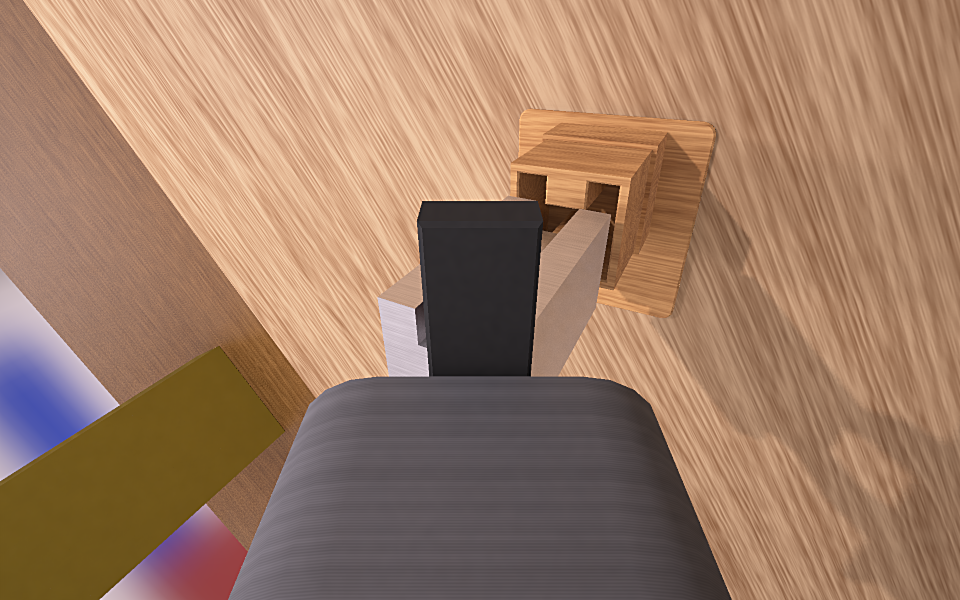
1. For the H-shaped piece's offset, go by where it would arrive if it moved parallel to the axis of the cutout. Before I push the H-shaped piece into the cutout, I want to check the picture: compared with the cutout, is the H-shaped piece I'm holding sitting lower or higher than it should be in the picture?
lower
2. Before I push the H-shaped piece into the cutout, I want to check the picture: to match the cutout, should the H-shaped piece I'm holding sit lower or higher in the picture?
higher
